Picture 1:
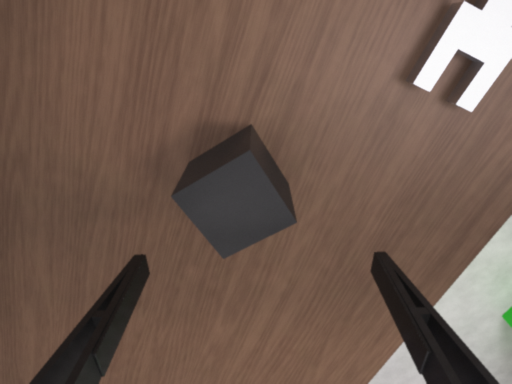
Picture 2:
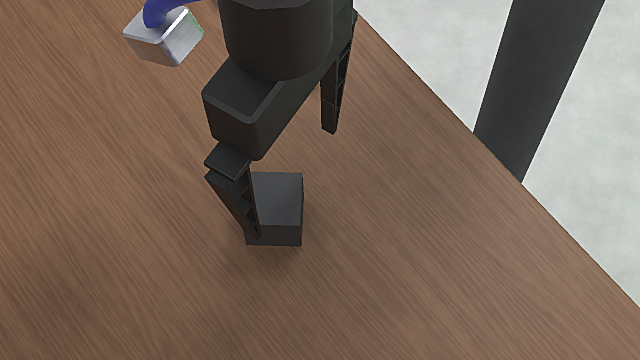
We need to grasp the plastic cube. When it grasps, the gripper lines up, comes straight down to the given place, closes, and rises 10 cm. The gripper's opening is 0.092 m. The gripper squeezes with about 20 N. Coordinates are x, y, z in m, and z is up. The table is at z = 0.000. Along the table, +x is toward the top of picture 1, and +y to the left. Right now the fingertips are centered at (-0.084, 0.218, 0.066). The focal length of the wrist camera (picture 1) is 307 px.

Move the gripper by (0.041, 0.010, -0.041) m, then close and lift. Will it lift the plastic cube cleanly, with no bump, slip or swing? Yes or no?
No

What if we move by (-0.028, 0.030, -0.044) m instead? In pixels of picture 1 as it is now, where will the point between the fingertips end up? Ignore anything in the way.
(206, 250)

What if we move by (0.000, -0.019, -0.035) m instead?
(297, 217)
